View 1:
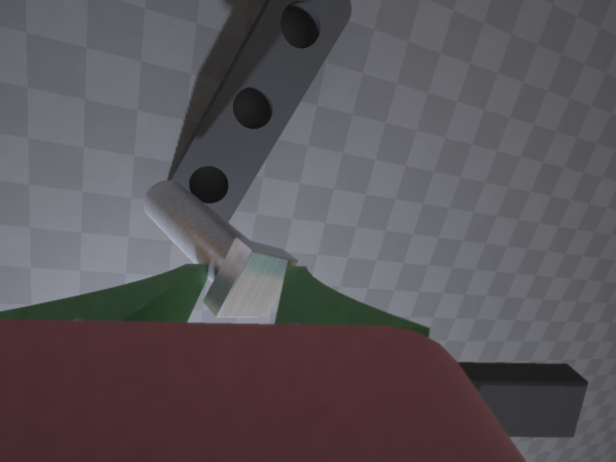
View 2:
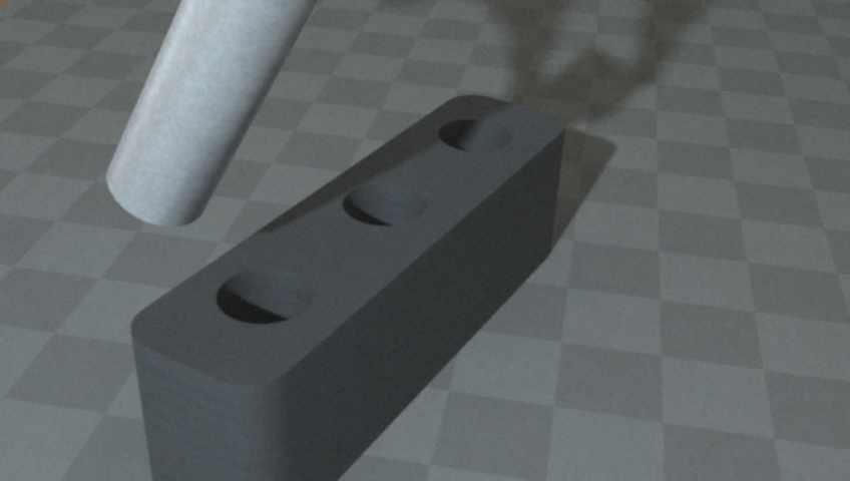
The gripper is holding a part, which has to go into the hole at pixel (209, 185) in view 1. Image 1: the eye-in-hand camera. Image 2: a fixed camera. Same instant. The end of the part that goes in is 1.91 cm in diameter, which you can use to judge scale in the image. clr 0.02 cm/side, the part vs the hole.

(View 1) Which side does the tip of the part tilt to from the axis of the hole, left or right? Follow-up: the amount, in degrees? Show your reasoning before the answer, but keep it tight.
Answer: Tip at x=163, y=199
50 mm back along its center line: x=225, y=255
If it were straight, that would be at x=151, y=243
The difference has a component of 70.3 px right
At about 3.18 px/mm, that's 70.3 / 3.18 = 22.1 mm
Its back end leans asin(22.1 / 50) = 26° that way, so its tip points left
So: left, 26°

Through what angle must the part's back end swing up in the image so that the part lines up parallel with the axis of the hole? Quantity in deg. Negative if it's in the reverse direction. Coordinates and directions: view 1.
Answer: 11
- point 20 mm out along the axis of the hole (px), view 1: x=210, y=195
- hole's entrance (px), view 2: x=265, y=295
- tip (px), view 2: x=154, y=194
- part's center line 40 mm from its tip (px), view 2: x=232, y=35
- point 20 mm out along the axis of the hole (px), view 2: x=260, y=209
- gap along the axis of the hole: 22.6 mm
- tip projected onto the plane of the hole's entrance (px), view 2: x=166, y=293
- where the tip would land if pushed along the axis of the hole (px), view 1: x=167, y=186

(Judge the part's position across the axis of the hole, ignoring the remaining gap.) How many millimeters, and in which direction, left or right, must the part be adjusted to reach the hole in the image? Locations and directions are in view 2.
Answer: 19.4 mm, right
